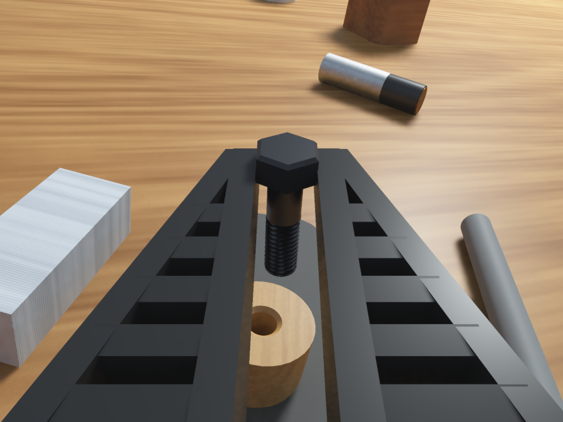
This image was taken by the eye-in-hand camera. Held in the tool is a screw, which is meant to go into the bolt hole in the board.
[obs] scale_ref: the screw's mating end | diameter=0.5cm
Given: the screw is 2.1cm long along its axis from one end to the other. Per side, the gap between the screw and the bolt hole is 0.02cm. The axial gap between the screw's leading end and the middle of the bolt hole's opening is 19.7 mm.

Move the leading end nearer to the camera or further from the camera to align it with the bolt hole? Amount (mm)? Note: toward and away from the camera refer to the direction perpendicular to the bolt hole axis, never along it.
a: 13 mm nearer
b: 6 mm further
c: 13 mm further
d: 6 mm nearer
b
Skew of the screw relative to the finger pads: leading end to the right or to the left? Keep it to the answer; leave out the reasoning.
left
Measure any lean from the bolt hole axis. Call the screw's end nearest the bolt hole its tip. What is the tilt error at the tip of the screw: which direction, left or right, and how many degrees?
Right, 6.8°
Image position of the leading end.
[280, 266]
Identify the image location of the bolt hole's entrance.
[262, 320]
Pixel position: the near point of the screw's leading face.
[278, 277]
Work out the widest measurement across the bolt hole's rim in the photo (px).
30
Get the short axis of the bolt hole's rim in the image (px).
23
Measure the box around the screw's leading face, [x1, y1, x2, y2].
[264, 255, 296, 277]
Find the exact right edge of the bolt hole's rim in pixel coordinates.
[277, 323]
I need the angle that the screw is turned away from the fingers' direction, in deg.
90.6
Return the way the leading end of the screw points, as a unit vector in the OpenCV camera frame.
[-0.05, 0.78, 0.62]
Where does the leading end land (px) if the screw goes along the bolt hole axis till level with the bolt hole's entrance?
[262, 346]
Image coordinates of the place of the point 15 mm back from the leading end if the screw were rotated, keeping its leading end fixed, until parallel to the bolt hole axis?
[298, 186]
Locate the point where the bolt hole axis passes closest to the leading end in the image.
[280, 240]
